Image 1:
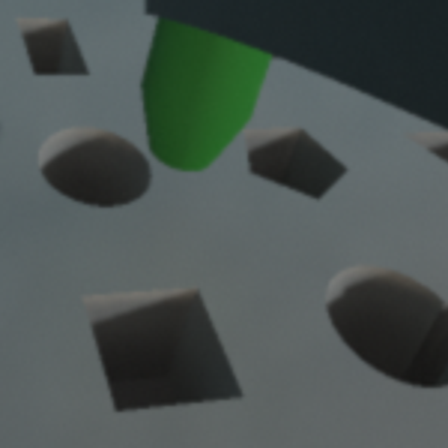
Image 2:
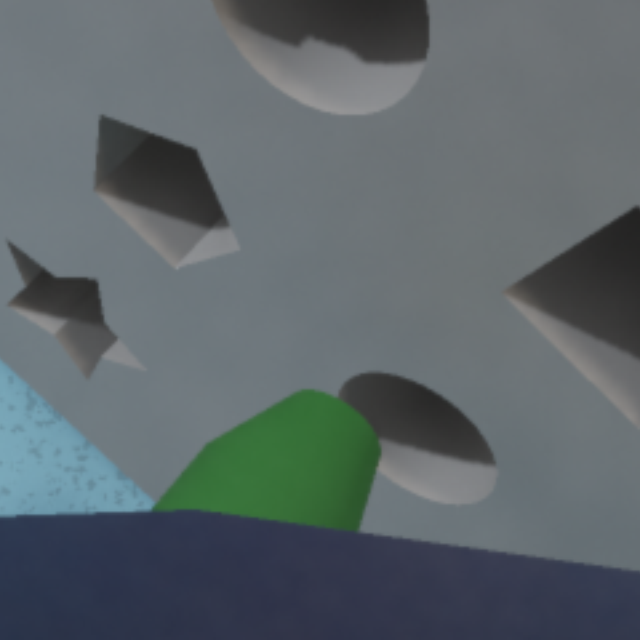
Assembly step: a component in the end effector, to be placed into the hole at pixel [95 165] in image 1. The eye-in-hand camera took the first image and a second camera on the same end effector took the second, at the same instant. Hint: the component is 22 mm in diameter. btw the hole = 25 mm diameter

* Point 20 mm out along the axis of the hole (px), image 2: (336, 544)

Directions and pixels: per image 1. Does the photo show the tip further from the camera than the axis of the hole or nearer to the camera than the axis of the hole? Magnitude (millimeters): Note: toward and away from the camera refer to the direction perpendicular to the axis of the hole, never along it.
Nearer, 5 mm
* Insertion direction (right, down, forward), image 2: [0.59, -0.71, 0.39]
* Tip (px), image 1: (181, 148)
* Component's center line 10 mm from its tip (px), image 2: (289, 486)
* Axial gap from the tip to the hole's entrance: 15 mm
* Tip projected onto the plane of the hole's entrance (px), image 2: (396, 350)
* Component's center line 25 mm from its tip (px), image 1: (211, 44)
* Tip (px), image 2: (333, 430)
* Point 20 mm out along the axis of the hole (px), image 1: (112, 91)
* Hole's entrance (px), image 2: (414, 440)
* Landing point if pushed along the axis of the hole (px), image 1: (164, 203)

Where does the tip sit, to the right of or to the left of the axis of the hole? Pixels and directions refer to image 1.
Right
